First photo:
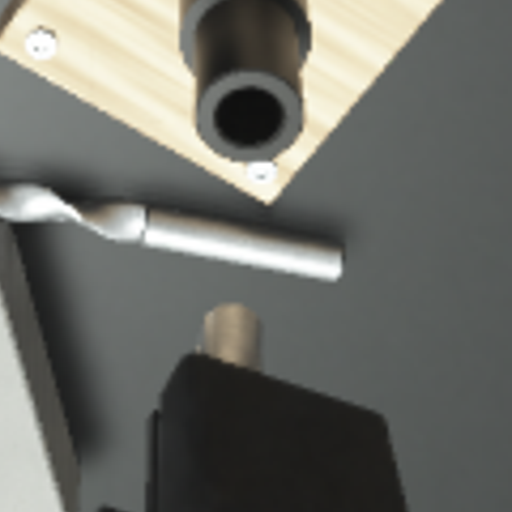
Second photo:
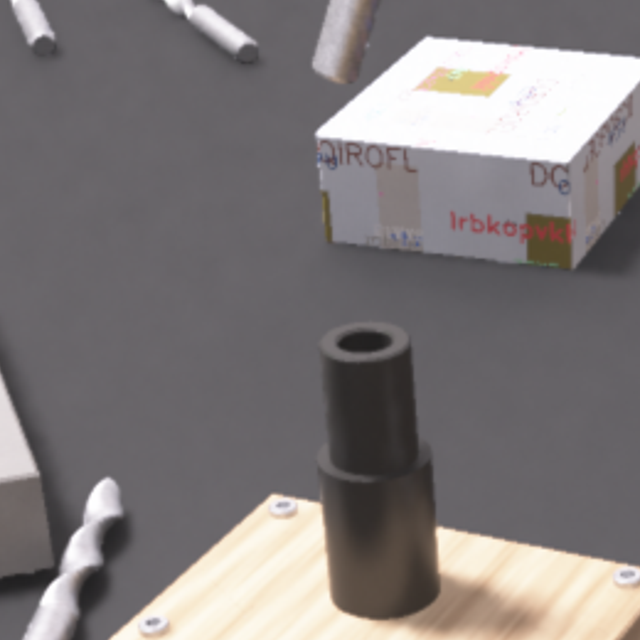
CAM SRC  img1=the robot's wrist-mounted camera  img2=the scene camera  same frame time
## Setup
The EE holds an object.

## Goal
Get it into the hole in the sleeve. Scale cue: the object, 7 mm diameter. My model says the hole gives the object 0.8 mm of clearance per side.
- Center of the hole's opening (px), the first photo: [249, 118]
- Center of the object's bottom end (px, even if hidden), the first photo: [232, 333]
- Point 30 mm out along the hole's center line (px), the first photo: [257, 257]
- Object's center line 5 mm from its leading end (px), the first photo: [230, 348]
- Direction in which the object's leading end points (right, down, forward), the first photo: [0.03, -0.18, 0.98]
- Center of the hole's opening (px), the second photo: [364, 340]
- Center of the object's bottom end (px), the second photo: [333, 76]
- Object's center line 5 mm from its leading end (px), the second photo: [342, 44]
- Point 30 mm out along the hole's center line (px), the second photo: [350, 159]
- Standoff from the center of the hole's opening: 42.1 mm
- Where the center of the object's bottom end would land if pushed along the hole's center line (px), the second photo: [355, 332]
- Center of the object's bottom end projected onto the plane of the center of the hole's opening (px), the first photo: [226, 126]

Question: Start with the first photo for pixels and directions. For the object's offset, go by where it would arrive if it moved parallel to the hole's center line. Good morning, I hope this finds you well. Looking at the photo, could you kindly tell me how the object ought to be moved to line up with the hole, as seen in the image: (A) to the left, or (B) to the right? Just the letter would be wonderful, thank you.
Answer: B

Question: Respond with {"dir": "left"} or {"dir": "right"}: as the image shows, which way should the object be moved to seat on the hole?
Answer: {"dir": "right"}

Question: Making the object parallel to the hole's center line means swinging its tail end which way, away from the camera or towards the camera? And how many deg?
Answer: 20.4 deg away

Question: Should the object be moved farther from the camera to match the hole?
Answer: No

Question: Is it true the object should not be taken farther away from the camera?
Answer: Yes
